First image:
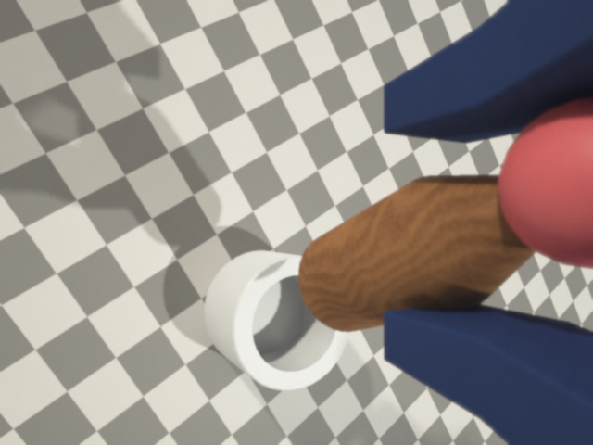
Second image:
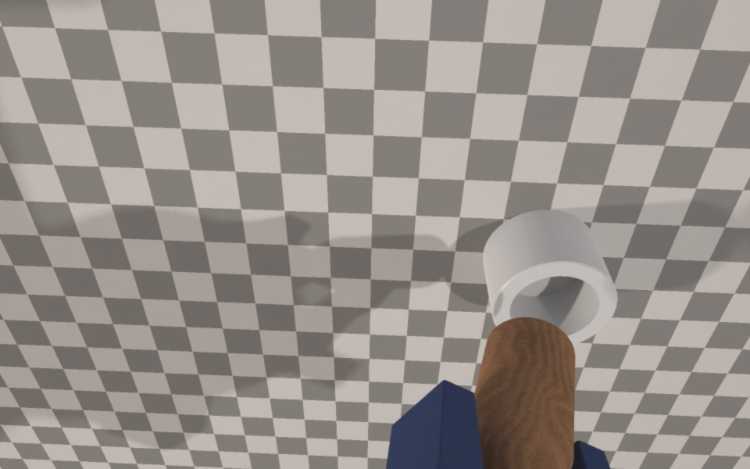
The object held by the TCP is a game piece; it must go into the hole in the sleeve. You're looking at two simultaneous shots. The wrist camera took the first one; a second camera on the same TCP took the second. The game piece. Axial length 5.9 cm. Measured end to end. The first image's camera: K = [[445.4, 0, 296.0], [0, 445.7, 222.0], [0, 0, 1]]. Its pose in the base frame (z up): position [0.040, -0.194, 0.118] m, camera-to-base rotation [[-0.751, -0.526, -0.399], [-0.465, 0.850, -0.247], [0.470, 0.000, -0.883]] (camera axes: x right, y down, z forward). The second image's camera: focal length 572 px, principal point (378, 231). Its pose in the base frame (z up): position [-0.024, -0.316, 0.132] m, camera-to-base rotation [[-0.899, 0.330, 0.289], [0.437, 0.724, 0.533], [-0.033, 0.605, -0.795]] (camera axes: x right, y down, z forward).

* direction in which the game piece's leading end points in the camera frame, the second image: [0.30, -0.44, 0.85]
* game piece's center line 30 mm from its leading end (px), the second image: (517, 451)

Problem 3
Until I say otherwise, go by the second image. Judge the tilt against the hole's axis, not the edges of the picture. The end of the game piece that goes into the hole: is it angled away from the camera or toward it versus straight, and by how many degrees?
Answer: Away from the camera, 15°

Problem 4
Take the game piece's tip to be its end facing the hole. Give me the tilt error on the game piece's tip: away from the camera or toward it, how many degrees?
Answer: Away from the camera, 15°
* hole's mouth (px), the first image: (296, 323)
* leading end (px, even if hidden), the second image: (529, 352)

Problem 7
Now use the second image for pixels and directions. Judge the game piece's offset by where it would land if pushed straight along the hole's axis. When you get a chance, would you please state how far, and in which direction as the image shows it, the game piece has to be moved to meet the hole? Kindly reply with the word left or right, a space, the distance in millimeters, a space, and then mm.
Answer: right 8 mm

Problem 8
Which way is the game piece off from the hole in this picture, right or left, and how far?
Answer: Left, 8 mm
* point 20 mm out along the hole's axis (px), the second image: (571, 369)

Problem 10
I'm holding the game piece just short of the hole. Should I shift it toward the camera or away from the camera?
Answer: I should shift it away from the camera.
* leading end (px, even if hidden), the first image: (341, 281)
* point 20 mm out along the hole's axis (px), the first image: (343, 343)
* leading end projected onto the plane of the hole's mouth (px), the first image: (294, 271)
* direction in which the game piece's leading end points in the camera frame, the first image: [-0.44, 0.32, 0.84]

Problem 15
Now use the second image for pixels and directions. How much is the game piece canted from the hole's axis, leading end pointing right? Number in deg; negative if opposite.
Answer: 11

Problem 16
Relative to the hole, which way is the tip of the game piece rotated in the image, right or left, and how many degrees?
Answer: Right, 11 degrees
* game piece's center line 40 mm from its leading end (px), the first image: (510, 215)
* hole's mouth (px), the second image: (554, 308)
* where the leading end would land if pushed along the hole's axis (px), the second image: (515, 291)
